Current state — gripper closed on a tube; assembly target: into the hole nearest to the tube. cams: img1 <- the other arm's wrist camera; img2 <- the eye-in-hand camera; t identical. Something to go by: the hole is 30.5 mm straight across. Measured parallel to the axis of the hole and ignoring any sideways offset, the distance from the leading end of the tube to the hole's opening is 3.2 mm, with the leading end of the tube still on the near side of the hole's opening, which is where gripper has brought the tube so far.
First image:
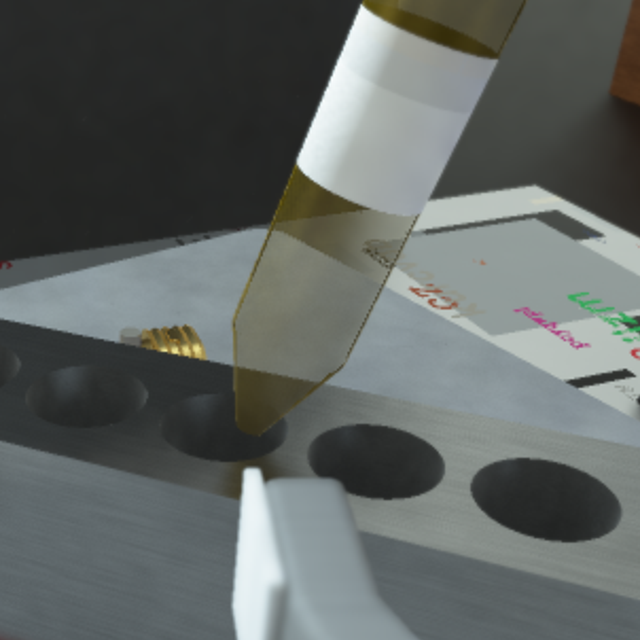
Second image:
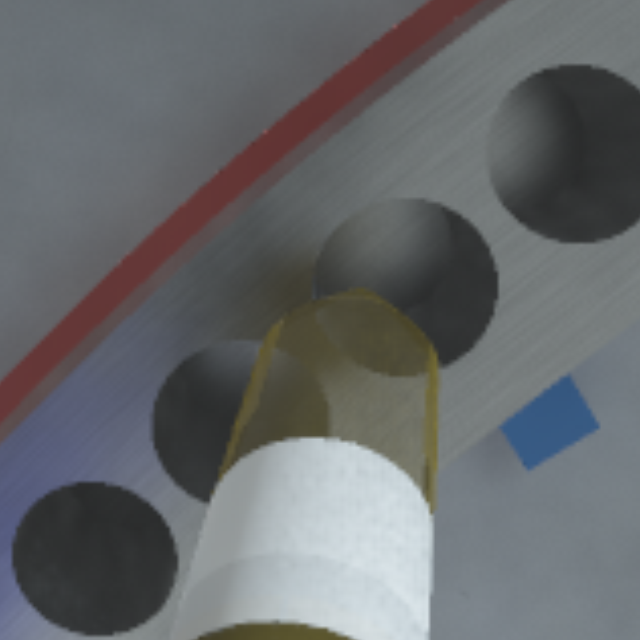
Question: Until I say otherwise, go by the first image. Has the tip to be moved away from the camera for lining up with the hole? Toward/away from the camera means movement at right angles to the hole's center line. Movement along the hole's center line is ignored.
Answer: Yes

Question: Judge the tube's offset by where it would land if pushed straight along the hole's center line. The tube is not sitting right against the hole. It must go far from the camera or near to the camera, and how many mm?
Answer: Far from the camera, by 5.0 mm.
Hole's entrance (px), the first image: [223, 425]
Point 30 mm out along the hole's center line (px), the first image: [230, 310]
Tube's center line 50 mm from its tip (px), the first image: [338, 230]
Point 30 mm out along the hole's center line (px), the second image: [427, 324]

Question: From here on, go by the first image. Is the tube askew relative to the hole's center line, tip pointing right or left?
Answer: Left
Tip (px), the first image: [249, 427]
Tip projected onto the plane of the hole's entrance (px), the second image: [360, 302]
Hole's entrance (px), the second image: [405, 288]
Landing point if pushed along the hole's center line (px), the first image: [248, 438]
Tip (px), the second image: [361, 306]
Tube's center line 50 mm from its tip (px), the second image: [328, 482]

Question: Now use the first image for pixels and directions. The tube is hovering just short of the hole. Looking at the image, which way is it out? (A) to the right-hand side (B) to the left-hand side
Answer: A

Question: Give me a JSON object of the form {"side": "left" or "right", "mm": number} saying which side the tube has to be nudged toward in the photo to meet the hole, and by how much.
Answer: {"side": "left", "mm": 6.0}

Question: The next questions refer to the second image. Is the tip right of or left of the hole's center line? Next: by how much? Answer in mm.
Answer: Left, 7.5 mm

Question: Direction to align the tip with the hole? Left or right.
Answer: Right
